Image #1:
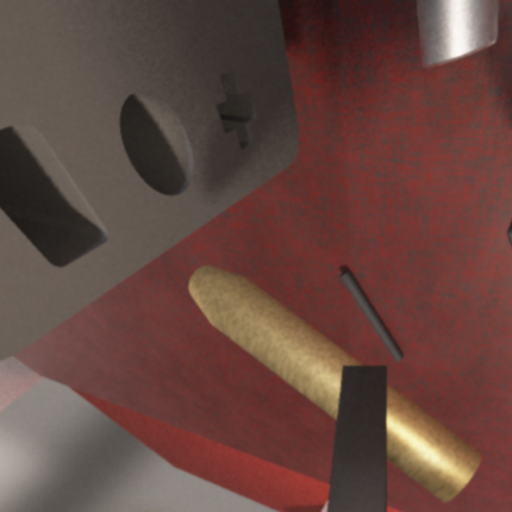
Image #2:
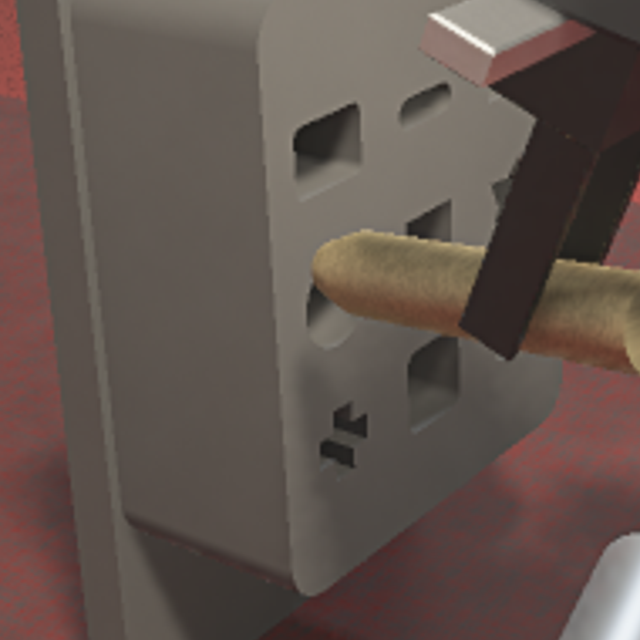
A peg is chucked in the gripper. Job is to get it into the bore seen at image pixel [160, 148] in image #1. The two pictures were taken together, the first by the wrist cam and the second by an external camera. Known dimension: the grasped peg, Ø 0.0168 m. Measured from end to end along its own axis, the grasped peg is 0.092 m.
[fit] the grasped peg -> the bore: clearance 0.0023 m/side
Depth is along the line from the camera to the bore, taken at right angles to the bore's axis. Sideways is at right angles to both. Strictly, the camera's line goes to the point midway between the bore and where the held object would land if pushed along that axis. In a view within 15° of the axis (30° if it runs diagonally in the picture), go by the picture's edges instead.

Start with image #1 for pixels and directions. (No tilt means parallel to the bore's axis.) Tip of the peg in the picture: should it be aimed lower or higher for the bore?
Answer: lower

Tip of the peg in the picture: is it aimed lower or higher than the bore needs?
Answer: higher

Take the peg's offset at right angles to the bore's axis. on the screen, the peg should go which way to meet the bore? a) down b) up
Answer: b
